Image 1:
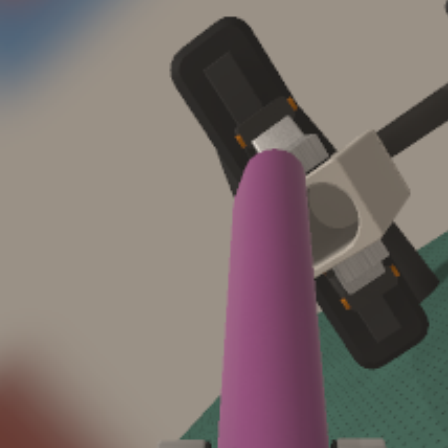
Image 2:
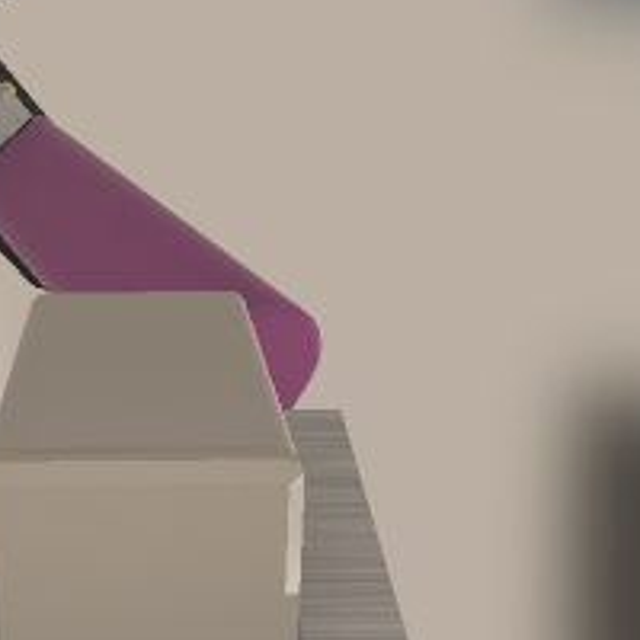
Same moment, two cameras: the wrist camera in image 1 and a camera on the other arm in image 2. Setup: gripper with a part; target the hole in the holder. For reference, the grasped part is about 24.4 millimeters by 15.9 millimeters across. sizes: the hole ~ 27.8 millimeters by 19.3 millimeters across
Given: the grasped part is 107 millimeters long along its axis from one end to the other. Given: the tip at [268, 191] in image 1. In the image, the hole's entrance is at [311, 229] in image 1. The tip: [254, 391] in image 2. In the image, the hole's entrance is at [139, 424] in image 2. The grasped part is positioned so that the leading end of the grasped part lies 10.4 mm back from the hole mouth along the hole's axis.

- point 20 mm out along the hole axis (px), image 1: [289, 251]
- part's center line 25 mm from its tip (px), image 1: [269, 242]
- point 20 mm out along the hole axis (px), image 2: [138, 367]
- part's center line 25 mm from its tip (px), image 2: [175, 317]
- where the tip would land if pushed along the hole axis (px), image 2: [264, 423]
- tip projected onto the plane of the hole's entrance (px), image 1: [281, 182]
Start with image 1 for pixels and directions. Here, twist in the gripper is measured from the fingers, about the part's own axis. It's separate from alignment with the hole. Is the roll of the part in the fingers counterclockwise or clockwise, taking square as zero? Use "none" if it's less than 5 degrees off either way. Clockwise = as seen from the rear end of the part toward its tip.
clockwise
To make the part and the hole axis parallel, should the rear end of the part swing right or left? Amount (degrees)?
19 degrees left
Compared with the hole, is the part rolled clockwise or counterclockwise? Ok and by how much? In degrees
31 degrees counterclockwise
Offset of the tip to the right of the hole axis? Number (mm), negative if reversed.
-9.0
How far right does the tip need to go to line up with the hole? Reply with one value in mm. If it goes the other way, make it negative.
9.0
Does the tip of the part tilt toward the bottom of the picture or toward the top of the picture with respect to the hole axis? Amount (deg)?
13 degrees up
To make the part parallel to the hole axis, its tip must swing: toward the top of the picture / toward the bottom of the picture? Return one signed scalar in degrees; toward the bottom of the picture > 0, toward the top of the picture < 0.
13
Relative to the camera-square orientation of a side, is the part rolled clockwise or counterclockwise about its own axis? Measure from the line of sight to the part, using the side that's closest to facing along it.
clockwise
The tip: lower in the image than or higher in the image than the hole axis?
higher
